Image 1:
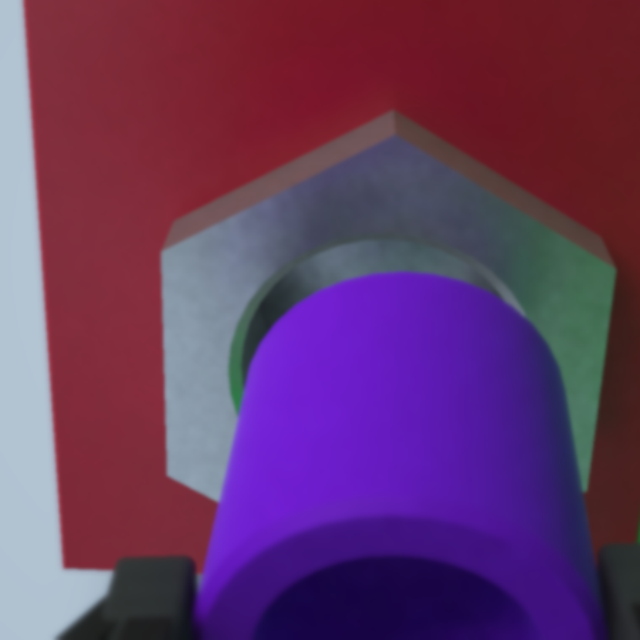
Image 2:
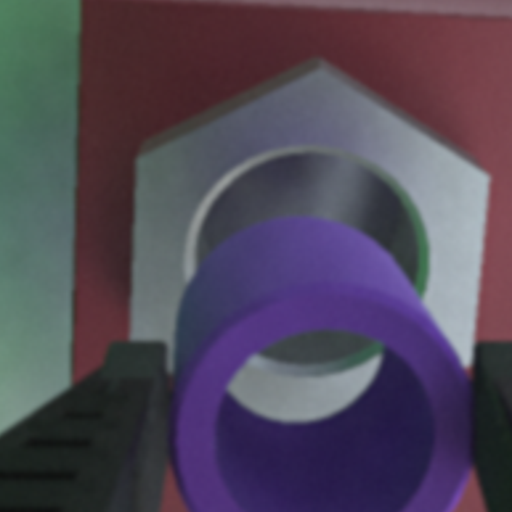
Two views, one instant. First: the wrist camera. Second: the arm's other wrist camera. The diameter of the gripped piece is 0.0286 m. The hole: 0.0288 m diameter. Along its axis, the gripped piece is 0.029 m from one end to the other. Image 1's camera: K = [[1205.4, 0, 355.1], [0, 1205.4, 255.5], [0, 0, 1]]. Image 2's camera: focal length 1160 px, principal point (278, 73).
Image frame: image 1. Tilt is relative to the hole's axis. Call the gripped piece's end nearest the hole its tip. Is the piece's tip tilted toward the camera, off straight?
Yes.
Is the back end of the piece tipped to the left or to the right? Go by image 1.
left
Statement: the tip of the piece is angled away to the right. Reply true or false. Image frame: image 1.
true
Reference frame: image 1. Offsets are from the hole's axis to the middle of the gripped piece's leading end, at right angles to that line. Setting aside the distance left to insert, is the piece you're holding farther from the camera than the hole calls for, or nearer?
Nearer
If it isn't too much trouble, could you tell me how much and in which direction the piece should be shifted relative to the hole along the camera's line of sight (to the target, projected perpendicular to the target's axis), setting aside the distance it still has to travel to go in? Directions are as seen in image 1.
3.8 mm away from the camera
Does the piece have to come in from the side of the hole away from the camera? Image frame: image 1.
No
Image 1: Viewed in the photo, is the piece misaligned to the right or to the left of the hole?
Right
